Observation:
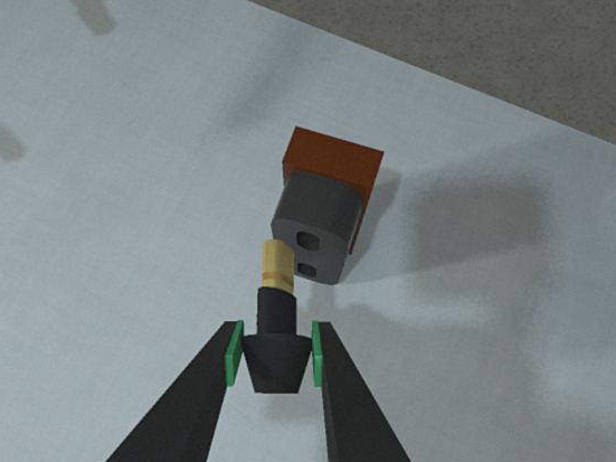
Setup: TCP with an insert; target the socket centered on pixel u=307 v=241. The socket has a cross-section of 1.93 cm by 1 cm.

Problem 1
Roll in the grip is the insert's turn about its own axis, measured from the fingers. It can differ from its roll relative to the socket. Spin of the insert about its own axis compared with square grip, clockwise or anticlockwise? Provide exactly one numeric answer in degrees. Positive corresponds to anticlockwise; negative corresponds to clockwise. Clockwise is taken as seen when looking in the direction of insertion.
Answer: +22
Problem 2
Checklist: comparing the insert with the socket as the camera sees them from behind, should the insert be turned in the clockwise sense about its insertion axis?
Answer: Yes
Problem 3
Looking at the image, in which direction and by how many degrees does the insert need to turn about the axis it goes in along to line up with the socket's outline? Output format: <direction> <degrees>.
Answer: clockwise 22
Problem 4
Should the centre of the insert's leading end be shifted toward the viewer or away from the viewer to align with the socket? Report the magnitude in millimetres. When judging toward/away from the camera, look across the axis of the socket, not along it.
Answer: away, 19 mm
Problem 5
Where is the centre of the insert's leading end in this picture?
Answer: (278, 247)
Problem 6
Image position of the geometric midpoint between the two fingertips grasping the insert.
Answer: (278, 332)
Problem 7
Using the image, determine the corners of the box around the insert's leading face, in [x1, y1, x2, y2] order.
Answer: [263, 239, 293, 254]
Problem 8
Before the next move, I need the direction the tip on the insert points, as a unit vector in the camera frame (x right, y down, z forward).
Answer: [0.01, -0.97, 0.23]
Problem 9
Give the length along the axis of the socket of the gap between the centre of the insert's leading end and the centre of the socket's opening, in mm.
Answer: 13 mm
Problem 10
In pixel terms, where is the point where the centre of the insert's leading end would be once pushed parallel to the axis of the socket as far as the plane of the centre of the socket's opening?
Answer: (290, 216)
